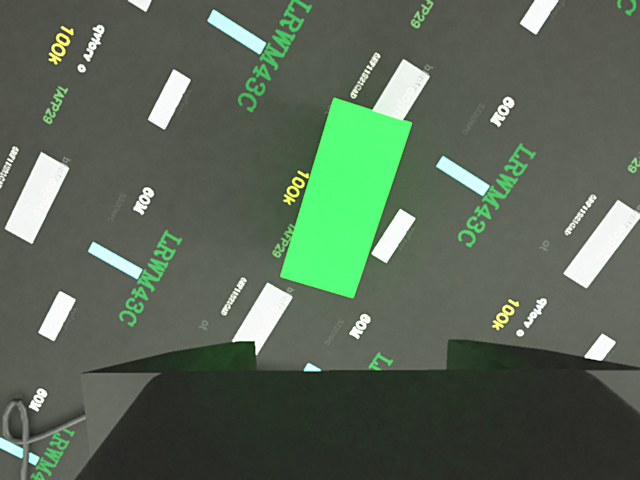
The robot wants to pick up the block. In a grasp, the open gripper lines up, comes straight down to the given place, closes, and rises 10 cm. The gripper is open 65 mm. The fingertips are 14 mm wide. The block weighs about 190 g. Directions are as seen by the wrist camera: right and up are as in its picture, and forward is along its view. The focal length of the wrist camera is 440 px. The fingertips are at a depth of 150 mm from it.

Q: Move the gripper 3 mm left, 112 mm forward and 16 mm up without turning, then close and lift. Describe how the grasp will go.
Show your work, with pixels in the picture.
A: Open fingertips: (278, 280) and (386, 280)
Their height above the table: 25 mm
Way in: clear.
The fingers overlap it by 32 mm from their tips.
Width at the pads: 41 mm
Once gripped, the pads press on it about 5° from head-on.
Weight: about 190 g
Center of mass: (341, 196), 47 mm horizontally from the middle of where it's gripped
The pads can hold that.
Answer: It's held firmly, and lifts cleanly.

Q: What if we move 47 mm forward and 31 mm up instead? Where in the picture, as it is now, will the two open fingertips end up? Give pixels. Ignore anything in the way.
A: (271, 261) and (416, 260)

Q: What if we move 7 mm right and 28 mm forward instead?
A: (283, 340) and (443, 339)

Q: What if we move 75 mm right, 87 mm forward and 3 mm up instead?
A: (419, 310) and (539, 309)

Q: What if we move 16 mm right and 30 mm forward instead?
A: (305, 339) and (464, 338)
